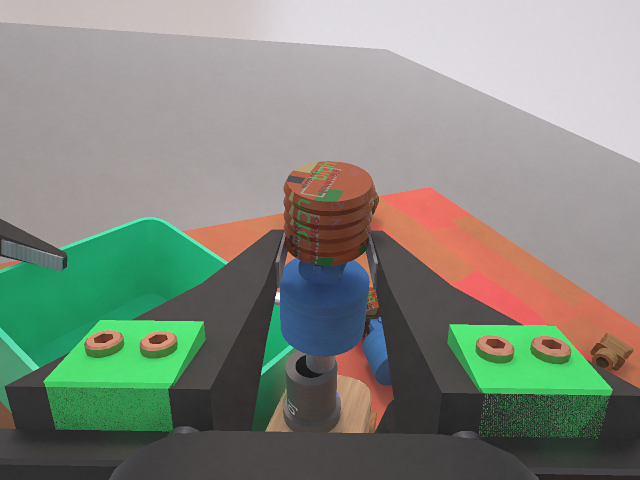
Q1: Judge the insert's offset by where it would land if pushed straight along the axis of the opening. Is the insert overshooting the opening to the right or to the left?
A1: right
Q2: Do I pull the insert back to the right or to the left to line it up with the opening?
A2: left
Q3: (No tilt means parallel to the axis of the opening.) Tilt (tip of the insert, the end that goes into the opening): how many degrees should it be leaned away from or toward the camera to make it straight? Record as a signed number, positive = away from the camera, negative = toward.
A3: -2°
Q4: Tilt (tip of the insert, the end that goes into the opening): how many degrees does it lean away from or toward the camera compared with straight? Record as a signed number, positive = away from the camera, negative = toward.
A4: 2°
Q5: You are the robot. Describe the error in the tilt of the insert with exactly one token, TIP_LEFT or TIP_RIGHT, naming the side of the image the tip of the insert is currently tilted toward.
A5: TIP_LEFT
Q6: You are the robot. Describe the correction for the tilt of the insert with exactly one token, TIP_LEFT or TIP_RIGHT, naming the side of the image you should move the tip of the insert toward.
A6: TIP_RIGHT
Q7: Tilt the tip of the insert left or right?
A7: Right
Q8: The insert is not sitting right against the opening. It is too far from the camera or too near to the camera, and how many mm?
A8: Too far from the camera, by 1 mm.
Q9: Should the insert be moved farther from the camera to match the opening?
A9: No
